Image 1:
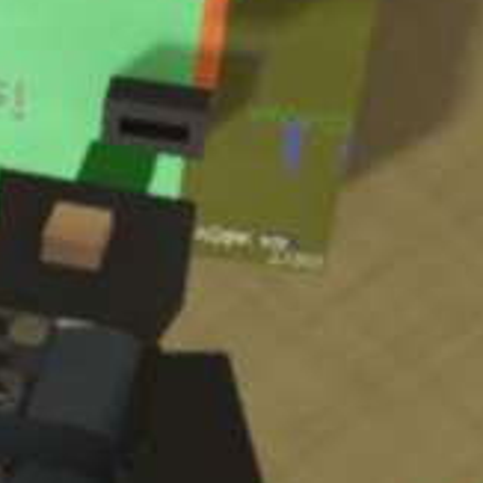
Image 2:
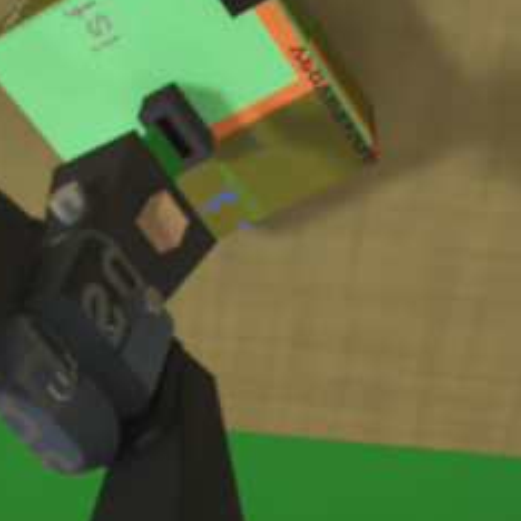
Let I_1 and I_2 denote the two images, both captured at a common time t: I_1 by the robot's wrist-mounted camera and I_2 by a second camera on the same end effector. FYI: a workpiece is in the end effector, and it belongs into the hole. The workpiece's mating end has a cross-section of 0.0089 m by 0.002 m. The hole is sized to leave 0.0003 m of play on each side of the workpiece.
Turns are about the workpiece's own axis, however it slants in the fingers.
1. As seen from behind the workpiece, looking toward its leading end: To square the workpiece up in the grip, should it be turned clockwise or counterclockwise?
Counterclockwise
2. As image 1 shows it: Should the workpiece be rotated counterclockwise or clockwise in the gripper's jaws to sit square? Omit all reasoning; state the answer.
Counterclockwise
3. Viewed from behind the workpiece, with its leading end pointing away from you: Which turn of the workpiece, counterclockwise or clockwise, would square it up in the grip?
Counterclockwise
